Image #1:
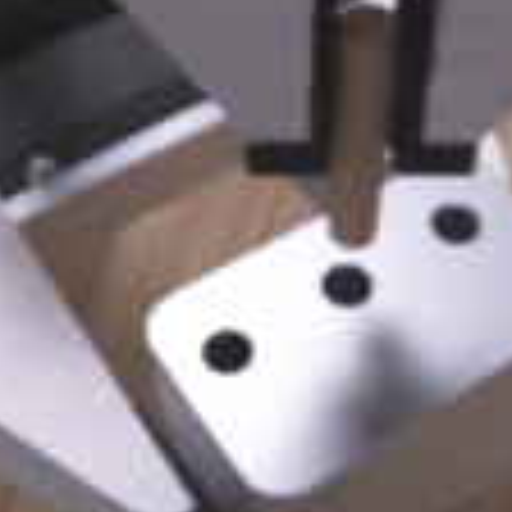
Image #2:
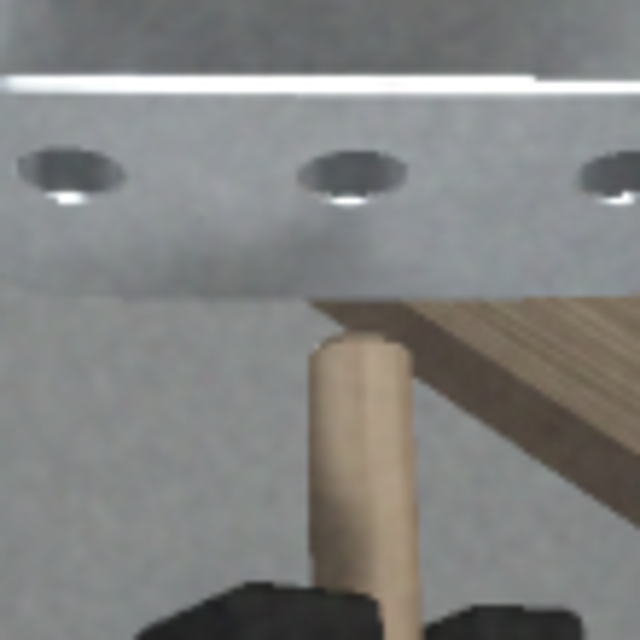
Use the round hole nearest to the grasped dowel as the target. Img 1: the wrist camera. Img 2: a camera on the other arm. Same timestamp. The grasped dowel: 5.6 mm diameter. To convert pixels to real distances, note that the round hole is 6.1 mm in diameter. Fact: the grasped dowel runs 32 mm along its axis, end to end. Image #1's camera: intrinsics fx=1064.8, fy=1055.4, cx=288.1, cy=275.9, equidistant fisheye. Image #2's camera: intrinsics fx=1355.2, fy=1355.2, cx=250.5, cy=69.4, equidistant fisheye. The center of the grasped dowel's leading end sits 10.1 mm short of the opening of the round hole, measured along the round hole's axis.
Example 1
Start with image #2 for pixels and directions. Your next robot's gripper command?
It's lined up and straight, so slide it straight in.
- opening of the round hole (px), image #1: (346, 285)
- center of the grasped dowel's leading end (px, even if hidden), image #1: (351, 234)
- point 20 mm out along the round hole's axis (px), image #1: (356, 177)
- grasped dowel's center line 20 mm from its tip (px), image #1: (361, 110)
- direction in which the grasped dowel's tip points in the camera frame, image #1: [0.00, 0.55, 0.83]
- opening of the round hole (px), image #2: (352, 177)
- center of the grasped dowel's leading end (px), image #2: (358, 342)
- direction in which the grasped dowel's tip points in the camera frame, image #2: [0.00, -0.85, 0.53]
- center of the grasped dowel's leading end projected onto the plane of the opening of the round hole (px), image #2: (352, 177)
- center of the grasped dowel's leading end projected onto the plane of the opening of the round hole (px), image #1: (346, 285)
